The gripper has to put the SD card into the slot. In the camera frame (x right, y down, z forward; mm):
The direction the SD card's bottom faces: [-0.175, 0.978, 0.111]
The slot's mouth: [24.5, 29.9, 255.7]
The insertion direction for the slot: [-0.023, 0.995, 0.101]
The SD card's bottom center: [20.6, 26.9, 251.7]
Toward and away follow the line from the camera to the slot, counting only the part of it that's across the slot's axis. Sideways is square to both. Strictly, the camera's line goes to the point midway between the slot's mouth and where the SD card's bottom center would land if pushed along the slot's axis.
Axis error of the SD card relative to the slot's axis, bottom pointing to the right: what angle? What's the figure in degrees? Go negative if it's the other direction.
-9
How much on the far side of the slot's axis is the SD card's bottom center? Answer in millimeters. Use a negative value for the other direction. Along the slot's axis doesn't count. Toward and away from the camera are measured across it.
-4.0
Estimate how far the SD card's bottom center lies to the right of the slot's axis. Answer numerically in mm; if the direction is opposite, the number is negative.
-3.6
